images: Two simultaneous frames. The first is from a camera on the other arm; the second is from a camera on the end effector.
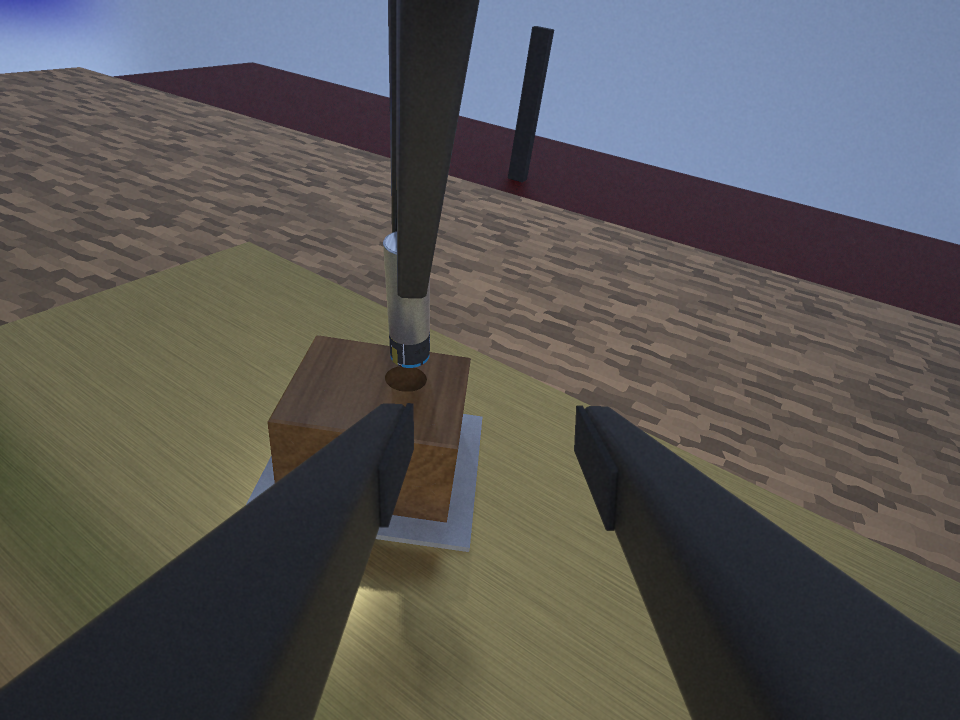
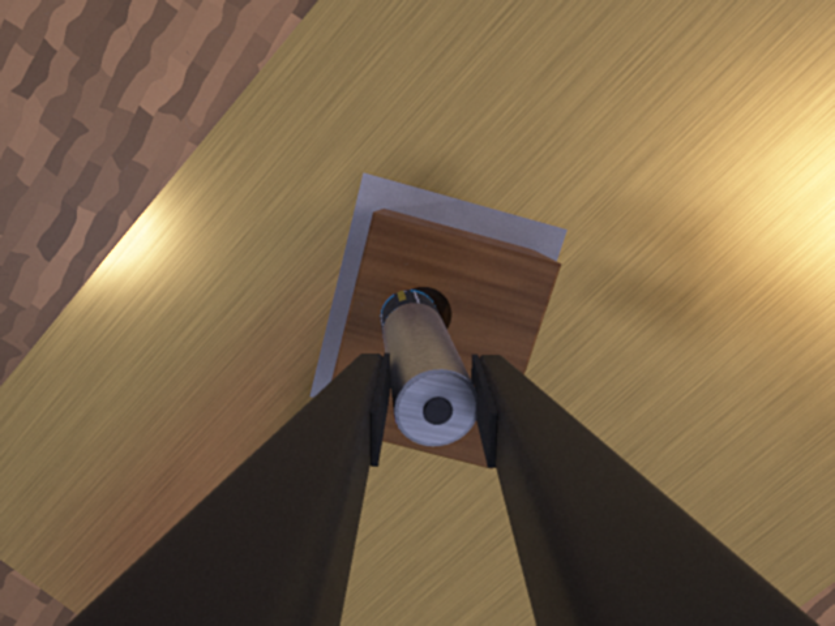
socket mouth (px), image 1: (405, 378)
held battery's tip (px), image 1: (410, 354)
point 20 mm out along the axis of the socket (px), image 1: (408, 348)
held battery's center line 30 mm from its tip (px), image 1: (408, 311)
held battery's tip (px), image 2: (408, 316)
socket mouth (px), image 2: (423, 314)
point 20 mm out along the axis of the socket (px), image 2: (423, 327)
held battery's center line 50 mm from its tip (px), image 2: (426, 374)
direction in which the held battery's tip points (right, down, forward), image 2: [-0.11, -0.31, 0.94]
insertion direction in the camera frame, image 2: [0.01, -0.22, 0.97]
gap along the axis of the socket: 11.9 mm
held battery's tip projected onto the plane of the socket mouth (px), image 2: (409, 309)
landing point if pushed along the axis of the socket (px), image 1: (408, 372)

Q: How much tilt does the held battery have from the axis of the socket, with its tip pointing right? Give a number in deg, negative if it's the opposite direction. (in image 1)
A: +4

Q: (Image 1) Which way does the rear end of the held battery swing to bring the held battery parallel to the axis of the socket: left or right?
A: right

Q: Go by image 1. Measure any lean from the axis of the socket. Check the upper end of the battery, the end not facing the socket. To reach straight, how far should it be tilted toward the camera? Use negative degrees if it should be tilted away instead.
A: -8°

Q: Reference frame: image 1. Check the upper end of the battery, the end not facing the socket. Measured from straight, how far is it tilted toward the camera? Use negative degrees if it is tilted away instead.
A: 8°

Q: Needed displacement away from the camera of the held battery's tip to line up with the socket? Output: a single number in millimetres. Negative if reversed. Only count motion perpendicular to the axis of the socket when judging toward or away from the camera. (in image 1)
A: -5.6

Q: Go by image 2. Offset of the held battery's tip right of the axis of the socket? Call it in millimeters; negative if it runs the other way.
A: -5.4
